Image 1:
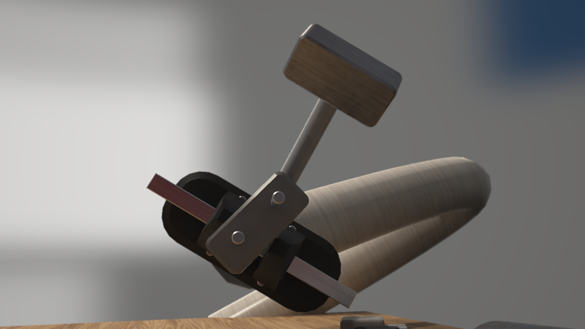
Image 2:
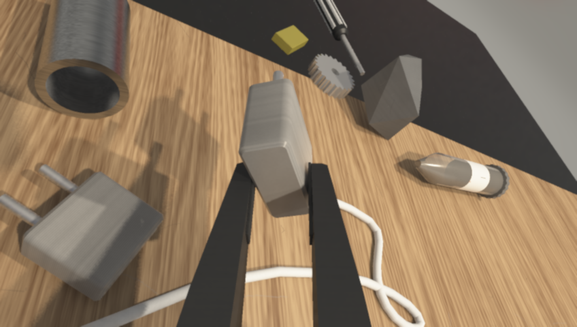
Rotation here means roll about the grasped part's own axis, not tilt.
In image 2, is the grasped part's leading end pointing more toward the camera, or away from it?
away
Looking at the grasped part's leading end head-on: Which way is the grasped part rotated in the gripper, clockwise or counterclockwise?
clockwise
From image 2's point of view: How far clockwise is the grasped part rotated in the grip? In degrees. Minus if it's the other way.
-15
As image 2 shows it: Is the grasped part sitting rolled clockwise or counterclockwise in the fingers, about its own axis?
counterclockwise
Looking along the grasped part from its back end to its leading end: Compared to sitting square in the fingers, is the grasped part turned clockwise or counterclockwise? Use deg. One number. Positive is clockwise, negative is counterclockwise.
-15
